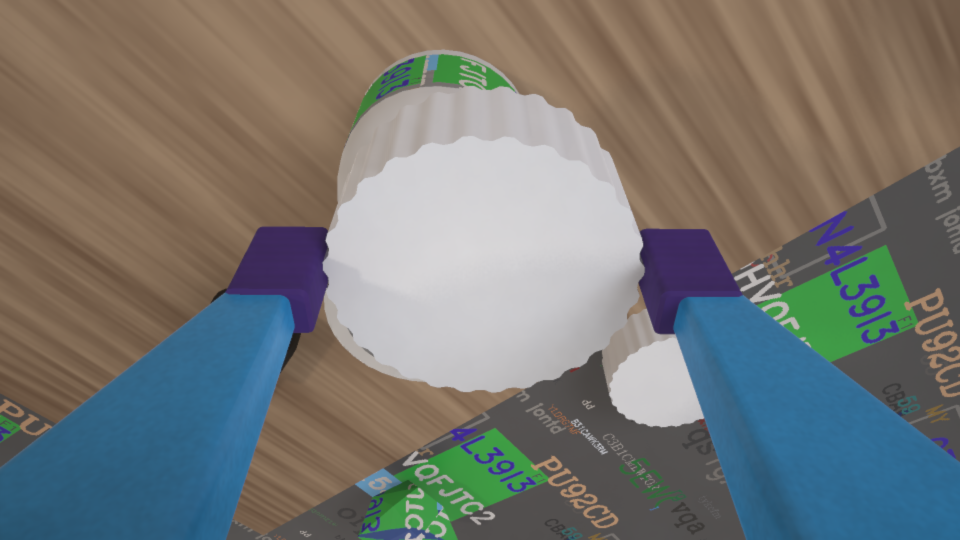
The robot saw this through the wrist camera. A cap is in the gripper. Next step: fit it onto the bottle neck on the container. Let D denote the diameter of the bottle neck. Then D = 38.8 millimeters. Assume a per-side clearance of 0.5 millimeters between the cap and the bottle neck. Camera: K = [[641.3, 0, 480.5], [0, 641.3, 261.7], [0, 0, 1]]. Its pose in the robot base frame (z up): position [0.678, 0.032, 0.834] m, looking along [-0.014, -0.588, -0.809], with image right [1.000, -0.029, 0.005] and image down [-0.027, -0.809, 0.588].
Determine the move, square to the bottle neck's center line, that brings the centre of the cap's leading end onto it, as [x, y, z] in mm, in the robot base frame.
[-11.4, -23.4, 0.0]
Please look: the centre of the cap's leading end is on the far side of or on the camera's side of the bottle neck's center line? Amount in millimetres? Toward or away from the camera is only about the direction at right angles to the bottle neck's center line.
Camera's side, 24 mm
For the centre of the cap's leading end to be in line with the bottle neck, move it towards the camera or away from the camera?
Away
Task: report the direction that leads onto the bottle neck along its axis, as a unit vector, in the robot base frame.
[0.00, 0.00, -1.00]
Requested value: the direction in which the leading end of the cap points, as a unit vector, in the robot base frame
[0.00, 0.00, -1.00]
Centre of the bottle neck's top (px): (426, 313)
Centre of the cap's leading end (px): (482, 220)
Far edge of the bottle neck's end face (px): (424, 381)
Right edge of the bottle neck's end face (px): (523, 318)
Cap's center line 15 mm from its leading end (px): (483, 276)
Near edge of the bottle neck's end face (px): (428, 231)
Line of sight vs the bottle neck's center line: 40.8°
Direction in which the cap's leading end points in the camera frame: [0.00, -0.59, 0.81]
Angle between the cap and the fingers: 0.0°
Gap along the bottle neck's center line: 5 mm
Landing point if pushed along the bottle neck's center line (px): (482, 205)
